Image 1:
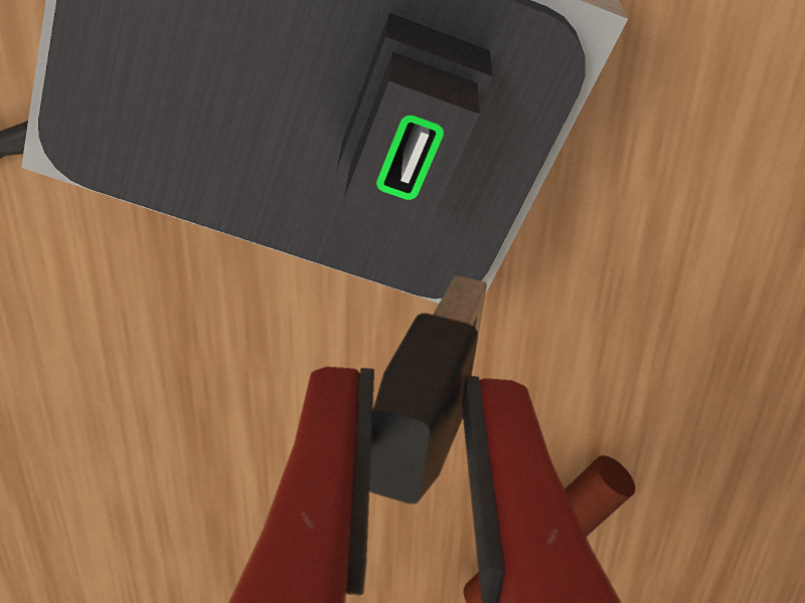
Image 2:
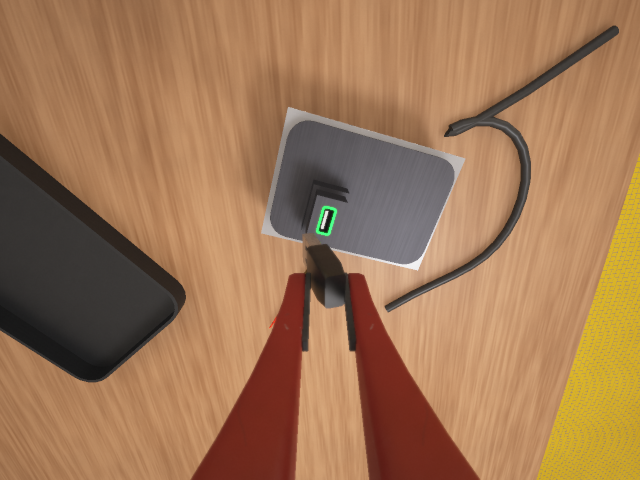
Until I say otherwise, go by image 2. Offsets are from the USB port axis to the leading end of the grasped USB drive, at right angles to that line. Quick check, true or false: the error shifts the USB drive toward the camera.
True

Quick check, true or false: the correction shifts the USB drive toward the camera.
False

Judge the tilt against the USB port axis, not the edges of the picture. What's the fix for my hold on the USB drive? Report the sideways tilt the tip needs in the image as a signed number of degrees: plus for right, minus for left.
15°

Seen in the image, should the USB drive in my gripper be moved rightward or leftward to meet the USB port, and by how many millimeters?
Rightward, 9 mm

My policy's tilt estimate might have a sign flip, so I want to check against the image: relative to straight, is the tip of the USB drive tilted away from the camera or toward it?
The tip is tilted toward the camera.

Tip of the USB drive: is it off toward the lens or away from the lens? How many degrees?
Toward the lens, 5°

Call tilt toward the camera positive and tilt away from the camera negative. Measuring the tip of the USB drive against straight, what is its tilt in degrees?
+5°

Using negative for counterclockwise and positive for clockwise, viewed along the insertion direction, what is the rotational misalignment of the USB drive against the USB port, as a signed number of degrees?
-15°
